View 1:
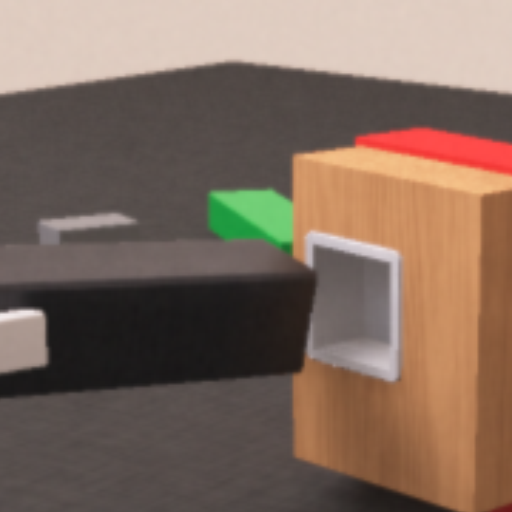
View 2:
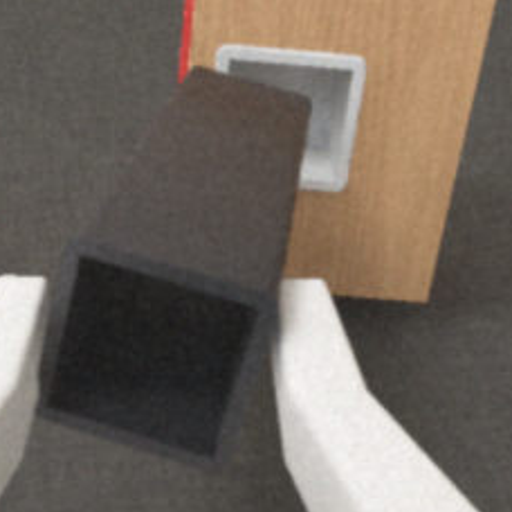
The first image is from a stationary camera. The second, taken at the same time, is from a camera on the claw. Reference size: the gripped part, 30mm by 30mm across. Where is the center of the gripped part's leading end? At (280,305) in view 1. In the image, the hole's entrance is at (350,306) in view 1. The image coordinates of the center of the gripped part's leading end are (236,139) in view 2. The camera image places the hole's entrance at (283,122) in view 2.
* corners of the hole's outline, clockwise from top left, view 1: (312,243), (391,262), (390,371), (312,349)
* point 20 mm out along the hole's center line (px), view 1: (296,319)
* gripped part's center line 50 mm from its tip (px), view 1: (113,314)
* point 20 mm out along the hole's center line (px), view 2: (290,155)
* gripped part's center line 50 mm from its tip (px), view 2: (203,220)
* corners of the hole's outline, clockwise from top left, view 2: (229,58), (354,69), (335,181), (216,171)
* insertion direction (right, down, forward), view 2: [0.02, -0.42, 0.91]
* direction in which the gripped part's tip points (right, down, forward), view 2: [0.17, -0.32, 0.93]
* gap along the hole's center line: 14.5 mm
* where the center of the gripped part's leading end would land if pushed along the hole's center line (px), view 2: (234,116)
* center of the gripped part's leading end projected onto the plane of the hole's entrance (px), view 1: (319,297)

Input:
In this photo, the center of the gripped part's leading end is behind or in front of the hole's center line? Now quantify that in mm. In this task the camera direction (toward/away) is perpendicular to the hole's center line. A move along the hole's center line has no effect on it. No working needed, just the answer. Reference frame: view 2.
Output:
in front, 3.4 mm

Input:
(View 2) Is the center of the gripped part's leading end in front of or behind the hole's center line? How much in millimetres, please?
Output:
in front, 3.4 mm

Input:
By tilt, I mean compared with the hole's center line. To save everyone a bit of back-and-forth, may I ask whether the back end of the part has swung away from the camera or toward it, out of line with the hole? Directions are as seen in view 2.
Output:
Toward

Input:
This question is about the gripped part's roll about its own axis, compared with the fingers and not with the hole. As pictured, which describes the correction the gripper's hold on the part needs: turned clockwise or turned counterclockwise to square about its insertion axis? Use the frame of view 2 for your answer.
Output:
It needs to be turned counterclockwise.

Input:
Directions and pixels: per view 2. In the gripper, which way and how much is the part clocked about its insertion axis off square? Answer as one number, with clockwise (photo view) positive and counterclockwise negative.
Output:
13.5°

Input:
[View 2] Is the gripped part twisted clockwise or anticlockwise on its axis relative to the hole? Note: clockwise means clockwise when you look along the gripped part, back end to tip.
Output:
clockwise

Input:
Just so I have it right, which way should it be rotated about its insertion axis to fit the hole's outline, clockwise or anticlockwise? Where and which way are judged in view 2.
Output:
Anticlockwise
